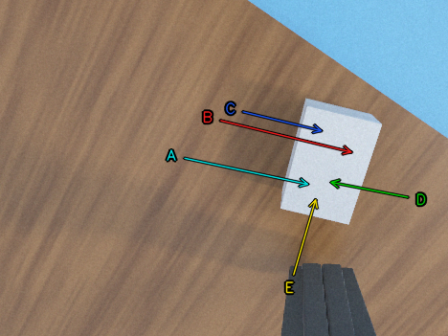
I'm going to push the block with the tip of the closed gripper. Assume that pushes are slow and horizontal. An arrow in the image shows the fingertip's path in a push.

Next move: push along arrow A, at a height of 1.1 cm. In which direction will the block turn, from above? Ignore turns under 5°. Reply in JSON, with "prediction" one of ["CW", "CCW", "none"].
{"prediction": "CCW"}
